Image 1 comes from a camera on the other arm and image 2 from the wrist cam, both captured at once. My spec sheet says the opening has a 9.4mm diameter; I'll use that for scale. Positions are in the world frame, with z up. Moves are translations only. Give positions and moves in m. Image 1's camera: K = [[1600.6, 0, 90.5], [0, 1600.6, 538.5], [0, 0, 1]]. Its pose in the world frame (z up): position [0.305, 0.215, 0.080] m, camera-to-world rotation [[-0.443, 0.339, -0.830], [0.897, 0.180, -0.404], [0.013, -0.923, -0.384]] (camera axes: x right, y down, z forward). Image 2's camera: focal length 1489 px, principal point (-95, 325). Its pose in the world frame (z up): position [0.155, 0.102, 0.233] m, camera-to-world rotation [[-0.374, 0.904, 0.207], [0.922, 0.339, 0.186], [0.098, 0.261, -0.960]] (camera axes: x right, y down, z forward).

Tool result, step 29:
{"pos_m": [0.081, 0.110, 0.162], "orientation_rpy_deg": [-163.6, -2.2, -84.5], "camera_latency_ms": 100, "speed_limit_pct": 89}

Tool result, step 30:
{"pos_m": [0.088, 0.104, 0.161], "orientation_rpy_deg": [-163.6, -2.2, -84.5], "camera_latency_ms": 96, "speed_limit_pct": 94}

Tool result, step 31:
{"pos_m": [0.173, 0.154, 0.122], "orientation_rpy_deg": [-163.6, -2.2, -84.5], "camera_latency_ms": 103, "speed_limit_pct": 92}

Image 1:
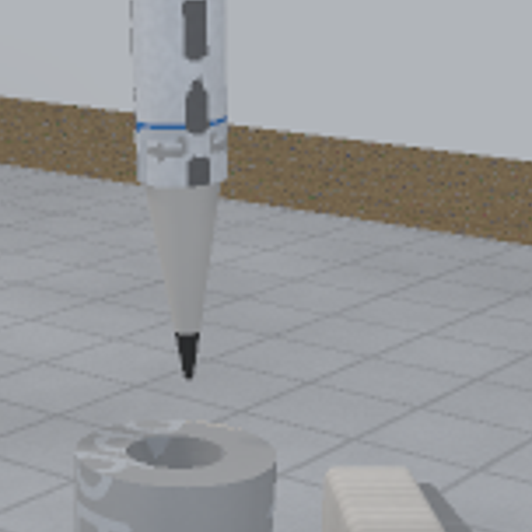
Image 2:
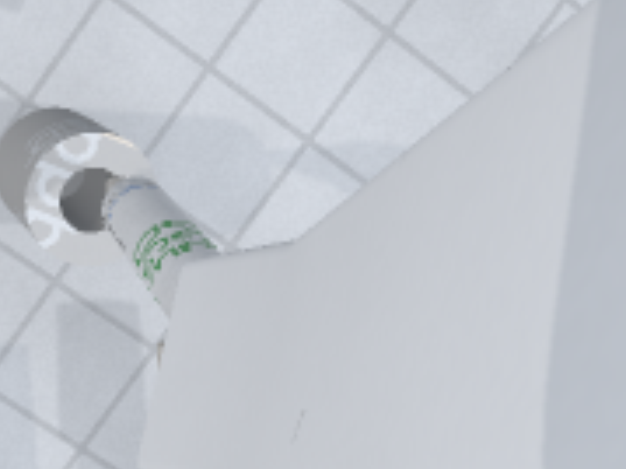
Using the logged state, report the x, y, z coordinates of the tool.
[0.173, 0.154, 0.122]
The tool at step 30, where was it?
[0.088, 0.104, 0.161]
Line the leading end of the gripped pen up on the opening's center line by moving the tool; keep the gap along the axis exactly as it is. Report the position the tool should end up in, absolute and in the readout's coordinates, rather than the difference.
[0.177, 0.155, 0.122]
